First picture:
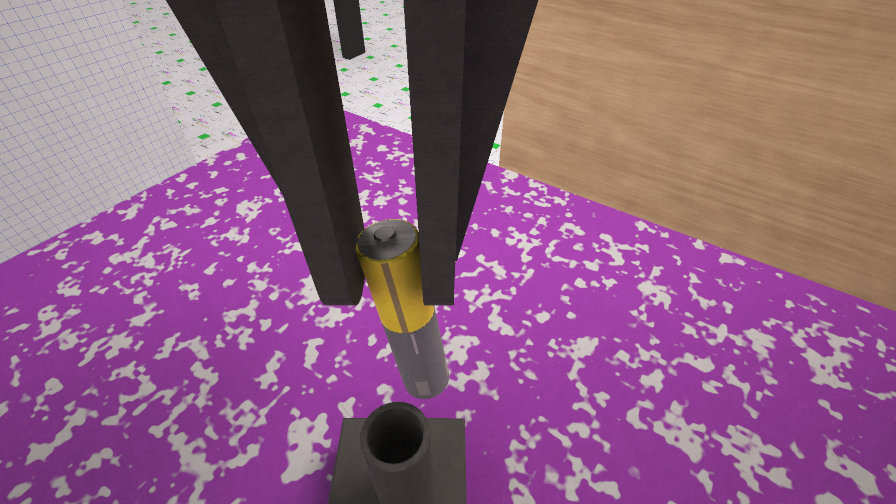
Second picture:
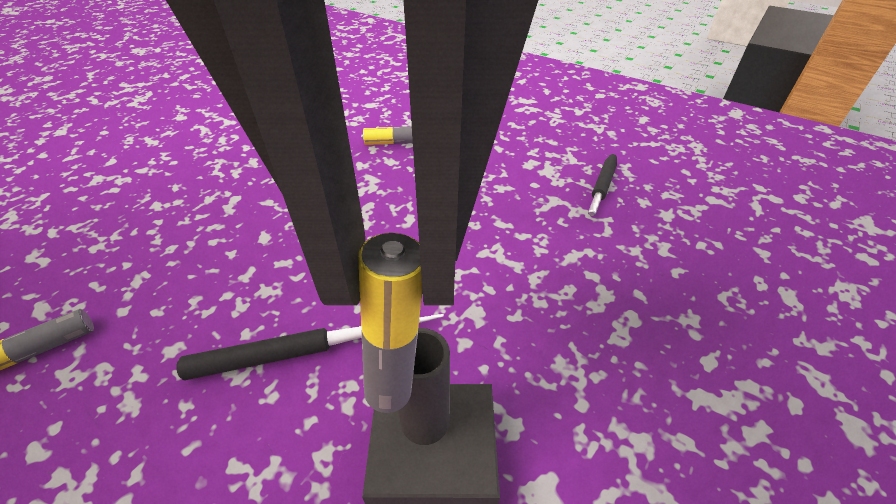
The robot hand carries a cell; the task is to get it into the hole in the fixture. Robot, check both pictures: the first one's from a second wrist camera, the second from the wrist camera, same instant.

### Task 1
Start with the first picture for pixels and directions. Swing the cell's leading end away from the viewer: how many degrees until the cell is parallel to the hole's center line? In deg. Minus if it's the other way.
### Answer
1
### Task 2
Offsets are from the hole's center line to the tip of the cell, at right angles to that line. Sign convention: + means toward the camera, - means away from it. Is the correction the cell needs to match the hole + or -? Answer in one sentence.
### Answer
The correction is +.
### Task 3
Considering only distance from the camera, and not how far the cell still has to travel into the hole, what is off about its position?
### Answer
It is too far from the camera
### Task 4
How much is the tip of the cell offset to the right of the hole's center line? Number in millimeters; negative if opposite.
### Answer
8
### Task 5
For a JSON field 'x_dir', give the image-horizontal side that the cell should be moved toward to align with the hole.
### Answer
left
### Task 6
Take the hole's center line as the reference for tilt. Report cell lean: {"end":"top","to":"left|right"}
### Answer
{"end":"top","to":"left"}
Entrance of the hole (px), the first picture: [395, 434]
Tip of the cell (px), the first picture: [426, 378]
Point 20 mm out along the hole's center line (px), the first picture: [385, 387]
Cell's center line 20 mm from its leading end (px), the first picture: [411, 327]
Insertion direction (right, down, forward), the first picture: [0.00, 0.71, 0.70]
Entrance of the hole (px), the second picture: [419, 352]
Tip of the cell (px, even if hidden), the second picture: [387, 391]
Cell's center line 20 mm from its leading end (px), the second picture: [389, 341]
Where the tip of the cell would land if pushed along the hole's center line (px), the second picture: [388, 396]
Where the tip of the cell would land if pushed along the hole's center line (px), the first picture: [427, 384]
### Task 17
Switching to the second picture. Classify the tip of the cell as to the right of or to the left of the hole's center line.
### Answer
Left
